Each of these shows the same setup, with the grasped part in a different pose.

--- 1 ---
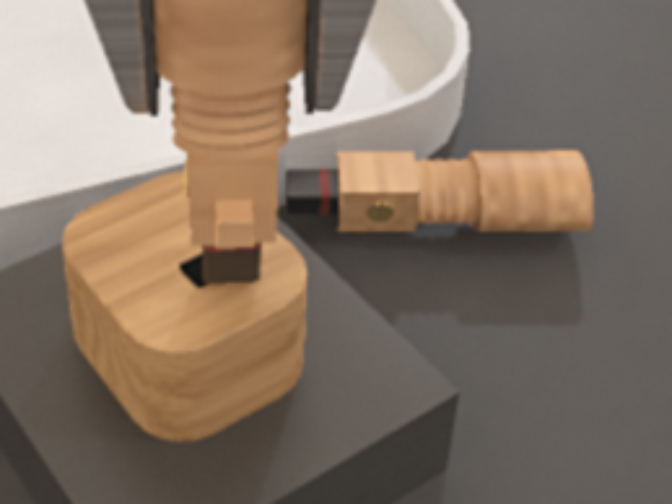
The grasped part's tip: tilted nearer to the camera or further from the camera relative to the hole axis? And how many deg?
0 degrees
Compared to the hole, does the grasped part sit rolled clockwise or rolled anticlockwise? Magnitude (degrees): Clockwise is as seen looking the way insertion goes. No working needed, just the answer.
Clockwise, 31 degrees
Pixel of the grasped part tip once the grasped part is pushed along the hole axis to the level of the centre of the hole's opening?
[231, 278]
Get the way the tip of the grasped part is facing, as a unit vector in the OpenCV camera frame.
[0.01, 0.78, 0.63]
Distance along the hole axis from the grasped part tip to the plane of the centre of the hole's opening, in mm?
1.5 mm

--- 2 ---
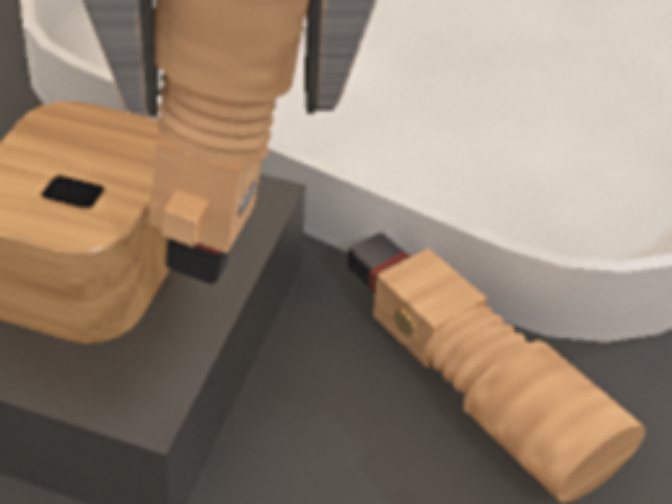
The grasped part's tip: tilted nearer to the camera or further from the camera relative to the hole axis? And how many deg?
Further, 3 degrees
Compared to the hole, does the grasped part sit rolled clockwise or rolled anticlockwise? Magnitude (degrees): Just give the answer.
Clockwise, 1 degree
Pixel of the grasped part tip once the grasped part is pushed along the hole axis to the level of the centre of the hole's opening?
[195, 268]
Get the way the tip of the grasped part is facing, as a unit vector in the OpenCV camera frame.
[-0.10, 0.75, 0.65]
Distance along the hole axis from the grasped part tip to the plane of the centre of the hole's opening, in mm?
0.6 mm

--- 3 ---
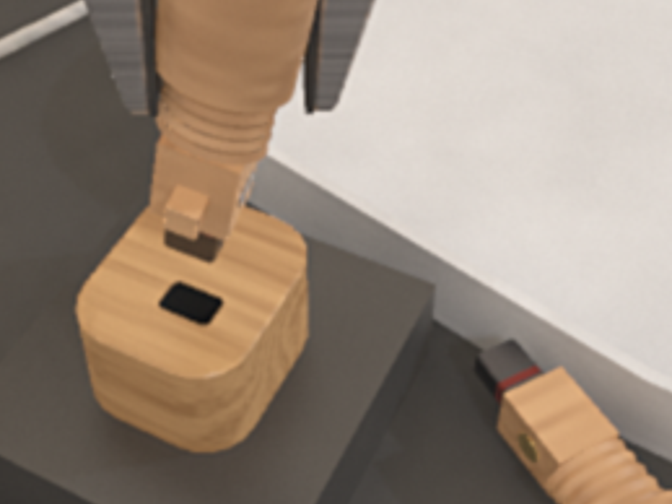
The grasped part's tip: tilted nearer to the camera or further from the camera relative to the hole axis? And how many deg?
Further, 6 degrees
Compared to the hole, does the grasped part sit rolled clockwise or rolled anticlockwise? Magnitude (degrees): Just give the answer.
Anticlockwise, 9 degrees
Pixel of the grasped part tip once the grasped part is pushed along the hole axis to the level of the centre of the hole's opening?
[198, 294]
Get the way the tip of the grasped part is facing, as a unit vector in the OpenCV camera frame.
[-0.12, 0.65, 0.75]
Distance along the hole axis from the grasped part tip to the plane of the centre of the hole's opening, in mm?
11.7 mm

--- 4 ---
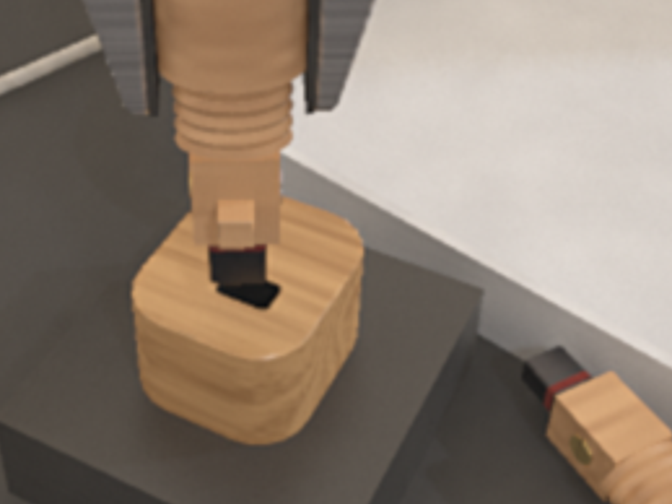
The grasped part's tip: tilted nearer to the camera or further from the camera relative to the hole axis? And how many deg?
0 degrees
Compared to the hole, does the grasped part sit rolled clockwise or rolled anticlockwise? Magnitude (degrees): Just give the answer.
Anticlockwise, 29 degrees
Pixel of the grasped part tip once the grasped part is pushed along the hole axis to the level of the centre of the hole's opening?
[238, 314]
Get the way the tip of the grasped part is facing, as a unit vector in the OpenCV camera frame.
[0.03, 0.78, 0.63]
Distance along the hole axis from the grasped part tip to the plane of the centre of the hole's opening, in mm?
8.8 mm

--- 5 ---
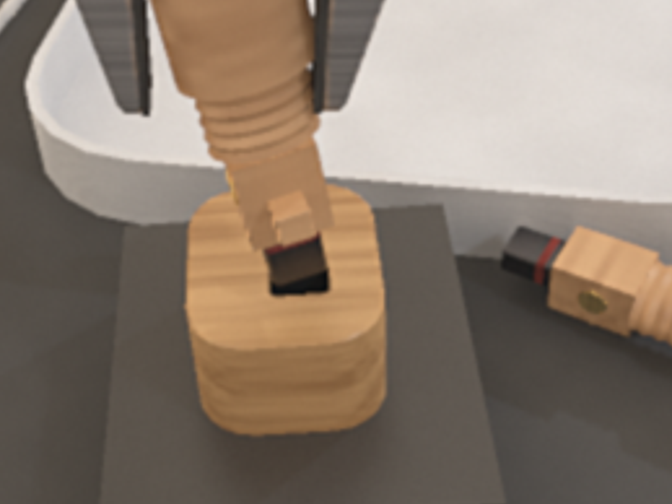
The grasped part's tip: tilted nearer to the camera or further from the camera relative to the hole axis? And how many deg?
0 degrees
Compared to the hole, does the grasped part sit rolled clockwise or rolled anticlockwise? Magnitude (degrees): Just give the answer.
Anticlockwise, 14 degrees
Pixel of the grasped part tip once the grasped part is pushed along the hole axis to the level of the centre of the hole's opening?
[299, 296]
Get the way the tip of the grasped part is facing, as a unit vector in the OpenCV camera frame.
[0.22, 0.76, 0.62]
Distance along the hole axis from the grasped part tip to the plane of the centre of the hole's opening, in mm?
6.1 mm

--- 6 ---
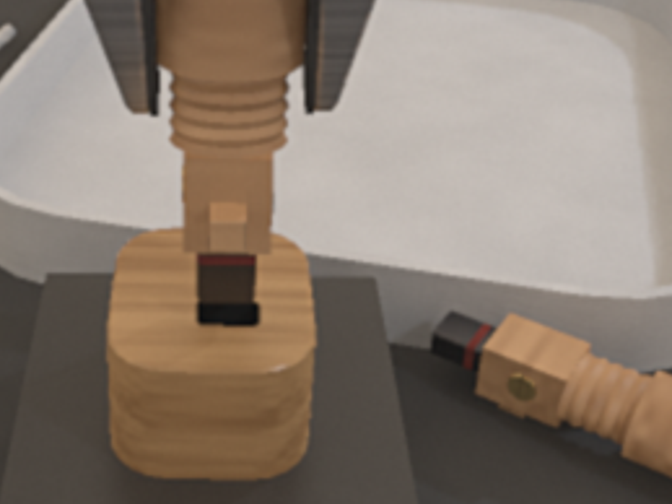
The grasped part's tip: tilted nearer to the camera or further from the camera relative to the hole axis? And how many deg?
0 degrees
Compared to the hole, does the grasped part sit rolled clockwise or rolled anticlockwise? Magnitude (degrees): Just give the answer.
0 degrees
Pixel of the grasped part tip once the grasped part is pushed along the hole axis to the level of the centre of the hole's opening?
[225, 313]
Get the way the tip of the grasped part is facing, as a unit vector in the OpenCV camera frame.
[-0.01, 0.87, 0.50]
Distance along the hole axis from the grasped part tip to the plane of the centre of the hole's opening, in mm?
3.8 mm

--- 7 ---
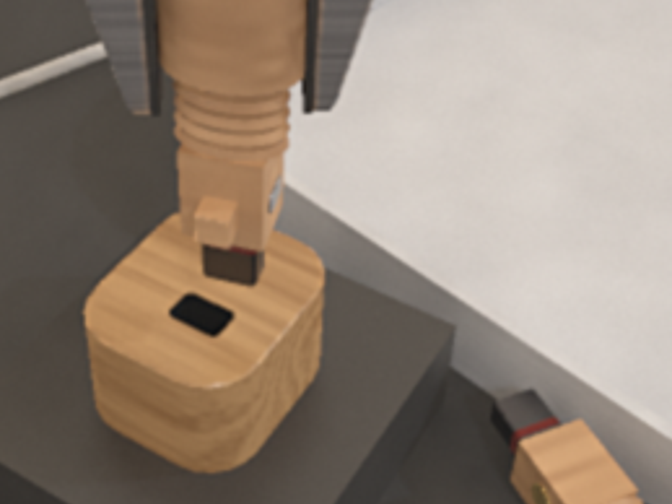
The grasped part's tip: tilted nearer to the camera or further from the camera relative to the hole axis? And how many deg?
0 degrees
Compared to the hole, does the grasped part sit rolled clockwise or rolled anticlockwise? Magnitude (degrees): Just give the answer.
Anticlockwise, 16 degrees
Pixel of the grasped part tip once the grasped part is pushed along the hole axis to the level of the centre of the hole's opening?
[234, 315]
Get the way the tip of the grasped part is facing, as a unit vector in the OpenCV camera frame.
[0.02, 0.78, 0.63]
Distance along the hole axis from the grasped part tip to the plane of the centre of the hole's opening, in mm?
9.2 mm

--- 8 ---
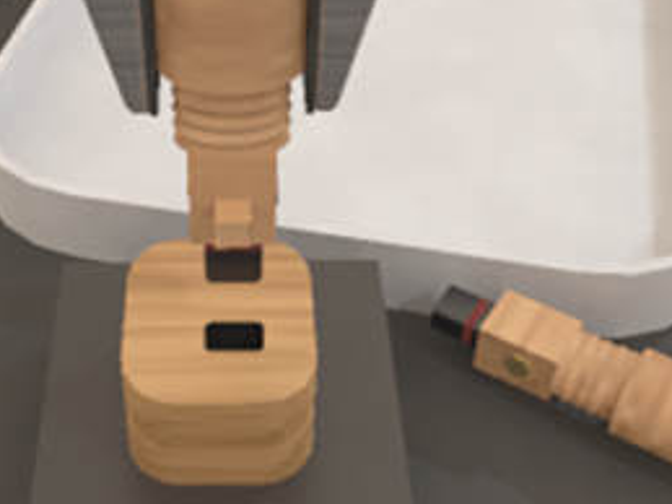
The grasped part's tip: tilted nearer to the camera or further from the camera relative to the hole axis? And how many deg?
0 degrees
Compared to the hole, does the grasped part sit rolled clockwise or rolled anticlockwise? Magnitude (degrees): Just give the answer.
0 degrees
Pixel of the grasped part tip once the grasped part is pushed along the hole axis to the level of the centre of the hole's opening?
[234, 336]
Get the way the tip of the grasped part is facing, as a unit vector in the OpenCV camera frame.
[0.02, 0.78, 0.63]
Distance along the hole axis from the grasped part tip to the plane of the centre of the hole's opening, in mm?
13.8 mm
